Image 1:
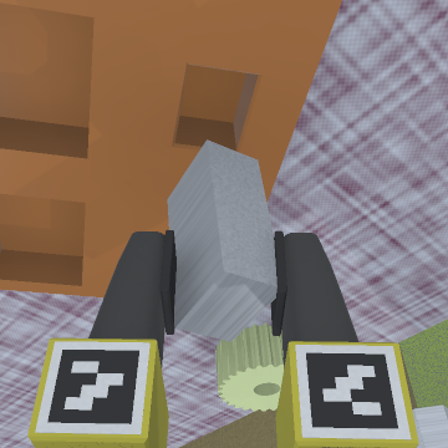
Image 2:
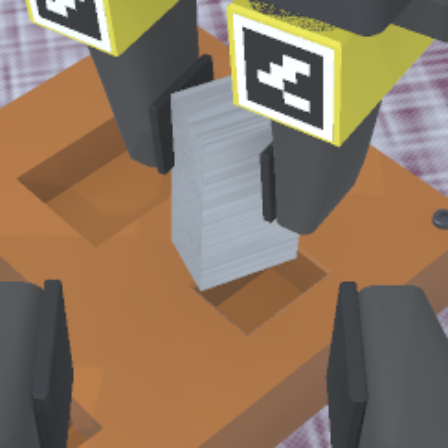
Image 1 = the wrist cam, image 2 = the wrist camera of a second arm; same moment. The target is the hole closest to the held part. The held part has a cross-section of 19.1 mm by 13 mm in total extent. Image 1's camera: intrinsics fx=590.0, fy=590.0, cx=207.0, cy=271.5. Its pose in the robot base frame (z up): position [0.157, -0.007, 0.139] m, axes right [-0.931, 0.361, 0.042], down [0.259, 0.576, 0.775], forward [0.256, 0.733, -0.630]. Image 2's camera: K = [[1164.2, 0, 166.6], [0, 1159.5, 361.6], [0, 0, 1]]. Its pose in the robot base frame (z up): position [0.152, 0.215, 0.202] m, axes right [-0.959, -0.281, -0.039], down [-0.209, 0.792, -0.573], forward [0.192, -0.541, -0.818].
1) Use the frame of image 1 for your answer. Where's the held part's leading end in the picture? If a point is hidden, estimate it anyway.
[211, 180]
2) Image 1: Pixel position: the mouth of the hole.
[214, 112]
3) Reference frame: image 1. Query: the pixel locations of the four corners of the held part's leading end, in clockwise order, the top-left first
[206, 139], [257, 159], [215, 215], [167, 199]
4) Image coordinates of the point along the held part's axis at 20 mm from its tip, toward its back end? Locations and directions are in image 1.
[219, 245]
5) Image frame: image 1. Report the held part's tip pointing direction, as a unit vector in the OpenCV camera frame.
[-0.08, -0.77, 0.63]
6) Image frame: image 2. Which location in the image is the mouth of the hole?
[260, 278]
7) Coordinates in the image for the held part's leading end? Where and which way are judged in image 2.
[233, 249]
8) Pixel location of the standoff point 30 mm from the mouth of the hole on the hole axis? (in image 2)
[265, 171]
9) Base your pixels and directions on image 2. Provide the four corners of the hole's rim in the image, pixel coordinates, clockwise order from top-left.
[192, 285], [272, 228], [328, 271], [248, 332]
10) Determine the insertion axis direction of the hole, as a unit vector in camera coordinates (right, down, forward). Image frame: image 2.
[0.04, 0.57, 0.82]
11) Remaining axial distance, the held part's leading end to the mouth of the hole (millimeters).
15.1 mm
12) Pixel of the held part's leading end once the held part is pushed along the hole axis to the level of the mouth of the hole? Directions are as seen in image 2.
[232, 299]
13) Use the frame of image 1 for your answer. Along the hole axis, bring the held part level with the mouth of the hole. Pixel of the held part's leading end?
[208, 138]
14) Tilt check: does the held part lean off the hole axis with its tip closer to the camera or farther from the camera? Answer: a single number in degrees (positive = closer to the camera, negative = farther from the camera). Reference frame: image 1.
0.0
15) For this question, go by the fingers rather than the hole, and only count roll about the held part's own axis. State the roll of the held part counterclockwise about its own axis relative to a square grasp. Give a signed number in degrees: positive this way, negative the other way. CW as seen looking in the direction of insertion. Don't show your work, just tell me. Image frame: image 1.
-30.1
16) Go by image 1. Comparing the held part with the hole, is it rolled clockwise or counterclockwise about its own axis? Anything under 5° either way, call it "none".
clockwise
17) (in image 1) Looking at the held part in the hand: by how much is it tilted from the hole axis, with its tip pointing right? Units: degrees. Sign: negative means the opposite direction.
-2.3
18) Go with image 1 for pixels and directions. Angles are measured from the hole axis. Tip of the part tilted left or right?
Left
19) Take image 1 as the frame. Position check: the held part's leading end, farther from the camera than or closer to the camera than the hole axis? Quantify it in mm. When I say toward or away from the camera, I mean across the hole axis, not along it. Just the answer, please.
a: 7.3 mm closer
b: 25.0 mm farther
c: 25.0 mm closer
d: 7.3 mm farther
d
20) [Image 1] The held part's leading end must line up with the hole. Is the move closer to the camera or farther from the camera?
closer
